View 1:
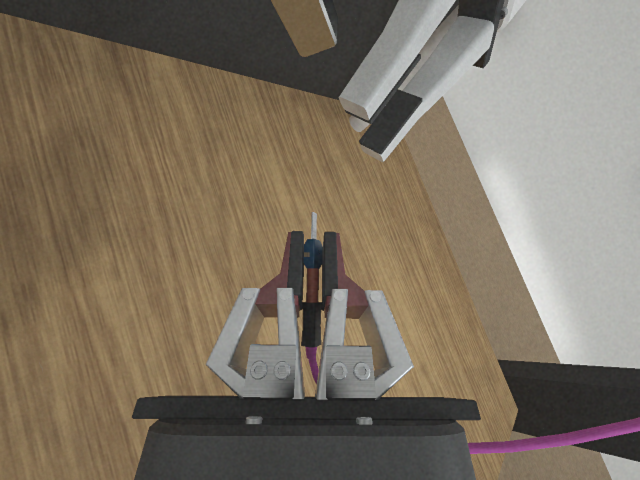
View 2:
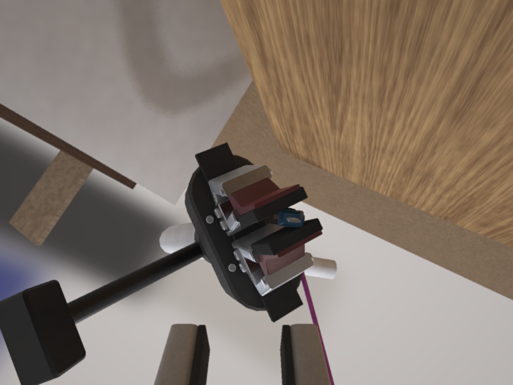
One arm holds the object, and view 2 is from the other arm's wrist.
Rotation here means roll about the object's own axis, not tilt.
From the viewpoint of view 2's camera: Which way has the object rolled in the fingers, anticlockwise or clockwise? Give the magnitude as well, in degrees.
clockwise, 30°
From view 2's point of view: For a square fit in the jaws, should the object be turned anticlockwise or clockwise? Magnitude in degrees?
anticlockwise, 30°
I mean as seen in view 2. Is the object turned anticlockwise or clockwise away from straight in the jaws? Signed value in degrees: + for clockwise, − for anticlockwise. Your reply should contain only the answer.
30
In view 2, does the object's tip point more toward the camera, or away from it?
toward
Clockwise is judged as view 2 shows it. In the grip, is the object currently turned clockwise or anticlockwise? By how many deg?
clockwise, 30°
